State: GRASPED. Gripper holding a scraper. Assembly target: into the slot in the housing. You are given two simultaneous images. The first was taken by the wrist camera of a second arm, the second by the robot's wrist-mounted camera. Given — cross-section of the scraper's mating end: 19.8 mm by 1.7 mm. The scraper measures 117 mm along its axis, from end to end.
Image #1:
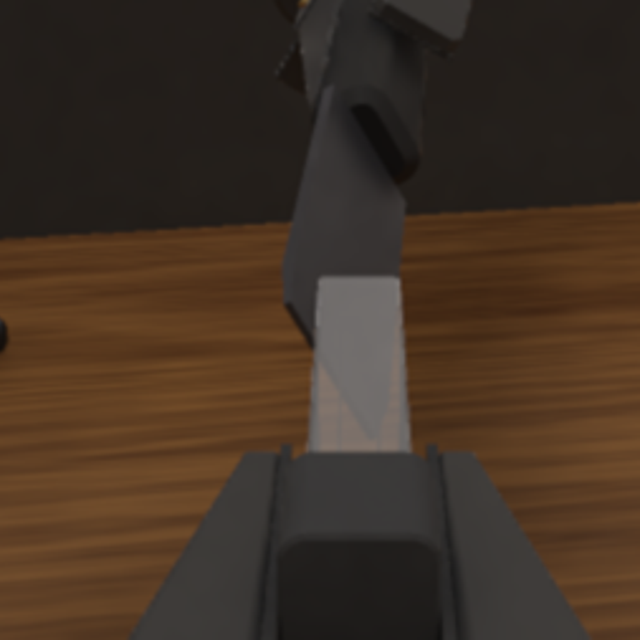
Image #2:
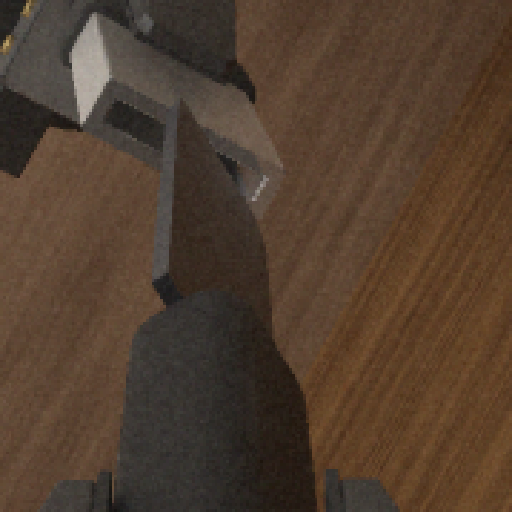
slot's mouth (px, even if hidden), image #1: (359, 405)
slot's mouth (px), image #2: (185, 150)
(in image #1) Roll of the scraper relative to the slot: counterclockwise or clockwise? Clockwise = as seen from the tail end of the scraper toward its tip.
clockwise
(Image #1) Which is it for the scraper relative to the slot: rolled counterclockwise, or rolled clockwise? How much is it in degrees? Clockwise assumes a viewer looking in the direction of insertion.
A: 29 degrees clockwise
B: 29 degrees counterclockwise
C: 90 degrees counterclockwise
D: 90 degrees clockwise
A
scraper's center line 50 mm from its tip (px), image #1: (359, 179)
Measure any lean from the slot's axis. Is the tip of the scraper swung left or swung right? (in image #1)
It's swung left.
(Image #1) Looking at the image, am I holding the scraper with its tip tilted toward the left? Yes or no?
Yes
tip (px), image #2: (216, 160)
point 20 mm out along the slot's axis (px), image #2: (202, 200)
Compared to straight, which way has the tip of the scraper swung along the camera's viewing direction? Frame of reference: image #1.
Away from the camera
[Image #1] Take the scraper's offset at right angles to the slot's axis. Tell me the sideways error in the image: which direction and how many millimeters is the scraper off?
Left, 3 mm
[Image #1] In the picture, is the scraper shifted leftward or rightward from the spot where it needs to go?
It's shifted leftward.
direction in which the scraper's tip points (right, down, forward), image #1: [-0.06, 0.30, -0.95]
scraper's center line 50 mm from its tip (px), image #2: (217, 320)
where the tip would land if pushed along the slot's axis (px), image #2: (206, 135)
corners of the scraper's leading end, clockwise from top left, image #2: (175, 100), (181, 96), (256, 219), (250, 223)
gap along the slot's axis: 11 mm
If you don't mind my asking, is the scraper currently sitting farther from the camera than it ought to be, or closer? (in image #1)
farther
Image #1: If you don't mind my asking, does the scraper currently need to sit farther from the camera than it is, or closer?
closer
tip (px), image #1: (330, 372)
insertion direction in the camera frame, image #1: [0.00, 0.21, -0.98]
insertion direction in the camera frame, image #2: [-0.12, -0.20, 0.97]
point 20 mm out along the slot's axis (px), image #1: (359, 324)
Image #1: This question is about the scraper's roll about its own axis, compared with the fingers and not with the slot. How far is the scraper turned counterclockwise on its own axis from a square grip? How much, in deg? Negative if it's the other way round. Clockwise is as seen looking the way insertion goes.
30
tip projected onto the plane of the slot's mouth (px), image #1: (328, 419)
